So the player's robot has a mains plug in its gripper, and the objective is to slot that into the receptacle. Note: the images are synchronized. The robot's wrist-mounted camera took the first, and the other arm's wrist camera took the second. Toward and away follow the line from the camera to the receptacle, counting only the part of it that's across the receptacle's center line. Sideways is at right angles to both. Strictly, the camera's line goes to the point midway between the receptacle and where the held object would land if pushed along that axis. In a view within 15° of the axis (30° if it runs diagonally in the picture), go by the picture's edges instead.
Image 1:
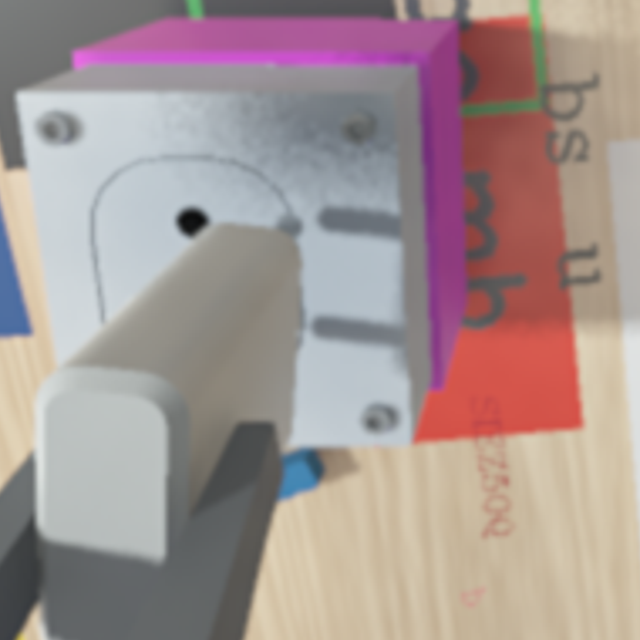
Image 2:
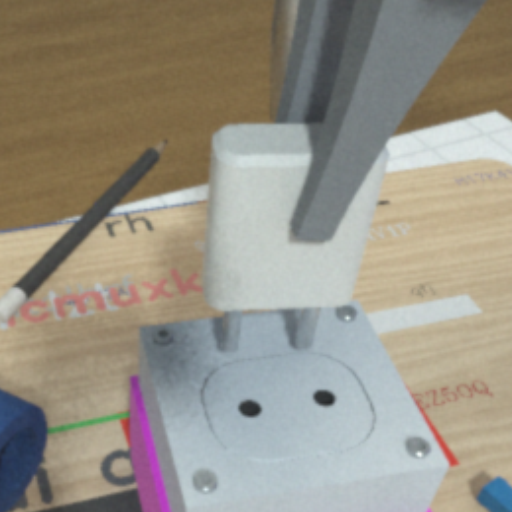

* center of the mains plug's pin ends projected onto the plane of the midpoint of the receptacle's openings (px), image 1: [296, 270]
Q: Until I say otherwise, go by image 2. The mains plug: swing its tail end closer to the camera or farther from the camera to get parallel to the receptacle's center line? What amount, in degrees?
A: 0°
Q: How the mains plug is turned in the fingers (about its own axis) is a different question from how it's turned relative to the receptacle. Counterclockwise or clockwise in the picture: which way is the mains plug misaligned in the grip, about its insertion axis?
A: clockwise
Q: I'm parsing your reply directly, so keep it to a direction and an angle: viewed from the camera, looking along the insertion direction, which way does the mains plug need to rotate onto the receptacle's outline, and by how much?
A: counterclockwise 7°
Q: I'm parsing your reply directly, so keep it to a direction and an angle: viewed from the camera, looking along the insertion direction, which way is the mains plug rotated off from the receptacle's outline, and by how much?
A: clockwise 7°
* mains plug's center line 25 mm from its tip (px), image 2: [279, 269]
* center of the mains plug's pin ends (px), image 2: [266, 346]
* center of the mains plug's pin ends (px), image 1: [287, 281]
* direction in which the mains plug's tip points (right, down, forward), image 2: [-0.04, 0.68, 0.73]
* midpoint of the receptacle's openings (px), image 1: [199, 277]
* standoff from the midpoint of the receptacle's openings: 4.3 mm
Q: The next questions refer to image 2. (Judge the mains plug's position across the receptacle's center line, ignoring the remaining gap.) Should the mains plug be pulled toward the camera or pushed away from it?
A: pulled
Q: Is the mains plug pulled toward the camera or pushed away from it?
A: pushed
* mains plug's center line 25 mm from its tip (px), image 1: [229, 363]
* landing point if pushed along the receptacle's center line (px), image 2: [264, 358]
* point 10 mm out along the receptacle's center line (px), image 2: [293, 375]
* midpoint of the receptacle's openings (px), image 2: [287, 403]
